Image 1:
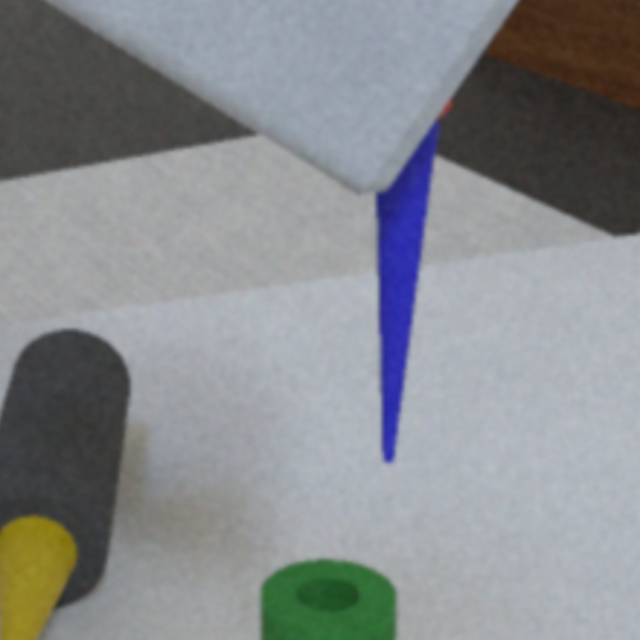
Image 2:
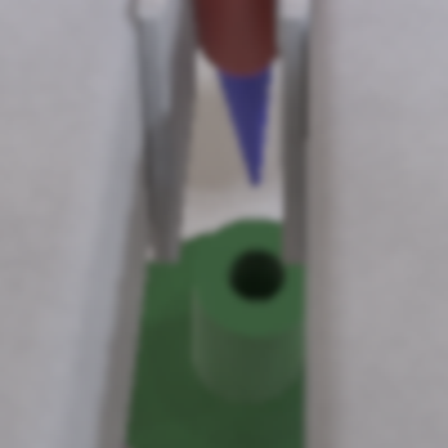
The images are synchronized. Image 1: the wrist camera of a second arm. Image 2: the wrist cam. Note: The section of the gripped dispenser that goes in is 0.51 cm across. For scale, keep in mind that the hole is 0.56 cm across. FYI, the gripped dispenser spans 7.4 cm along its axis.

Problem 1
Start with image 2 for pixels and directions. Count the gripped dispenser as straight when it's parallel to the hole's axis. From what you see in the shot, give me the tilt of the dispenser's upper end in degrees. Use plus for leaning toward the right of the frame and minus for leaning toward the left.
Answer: -4°

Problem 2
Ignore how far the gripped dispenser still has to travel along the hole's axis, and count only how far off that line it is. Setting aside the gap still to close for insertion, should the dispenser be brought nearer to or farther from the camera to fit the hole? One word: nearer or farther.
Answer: nearer

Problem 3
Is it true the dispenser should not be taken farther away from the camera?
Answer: Yes

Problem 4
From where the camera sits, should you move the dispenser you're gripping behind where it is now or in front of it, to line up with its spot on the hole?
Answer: In front

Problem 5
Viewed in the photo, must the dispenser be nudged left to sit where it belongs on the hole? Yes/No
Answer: No
